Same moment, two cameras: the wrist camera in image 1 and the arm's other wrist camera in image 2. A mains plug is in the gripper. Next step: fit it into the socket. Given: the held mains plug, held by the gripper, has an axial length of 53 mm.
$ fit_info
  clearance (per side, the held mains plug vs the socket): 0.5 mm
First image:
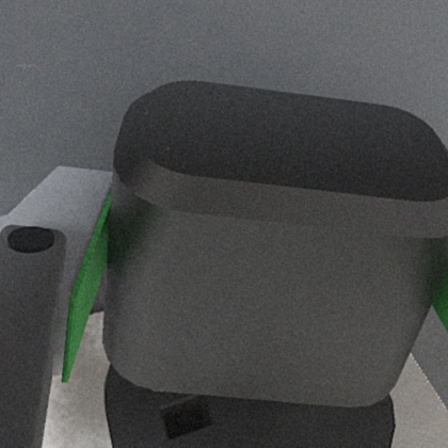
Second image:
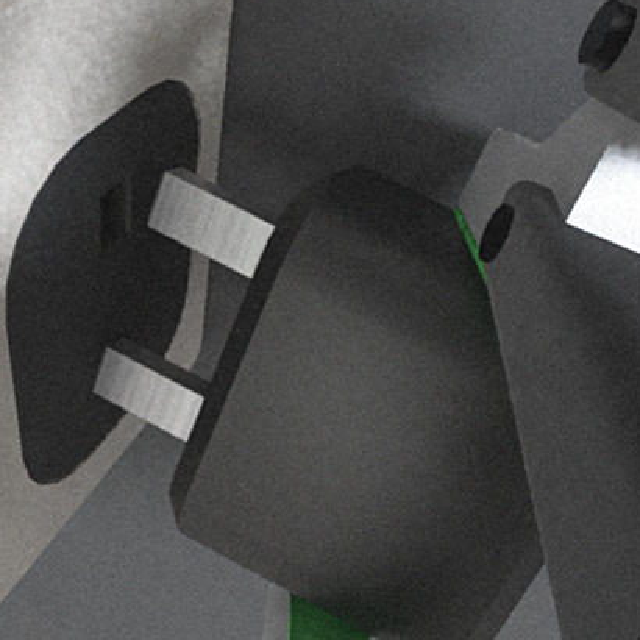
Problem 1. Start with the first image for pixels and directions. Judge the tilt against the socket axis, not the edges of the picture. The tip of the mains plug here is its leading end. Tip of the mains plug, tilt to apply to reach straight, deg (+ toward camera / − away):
-3°

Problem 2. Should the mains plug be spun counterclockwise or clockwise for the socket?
Counterclockwise

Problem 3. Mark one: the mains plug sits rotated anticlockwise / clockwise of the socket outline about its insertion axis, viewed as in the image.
clockwise

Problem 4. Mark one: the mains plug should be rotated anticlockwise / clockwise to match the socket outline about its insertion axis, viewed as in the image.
anticlockwise

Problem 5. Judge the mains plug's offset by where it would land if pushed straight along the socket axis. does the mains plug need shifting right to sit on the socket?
yes

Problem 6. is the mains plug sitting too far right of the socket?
no

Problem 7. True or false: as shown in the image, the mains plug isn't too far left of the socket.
False

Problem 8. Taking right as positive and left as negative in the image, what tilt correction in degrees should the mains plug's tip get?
5°

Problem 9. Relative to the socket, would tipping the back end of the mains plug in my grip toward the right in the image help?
No

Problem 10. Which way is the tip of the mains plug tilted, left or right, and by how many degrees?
Left, 5 degrees
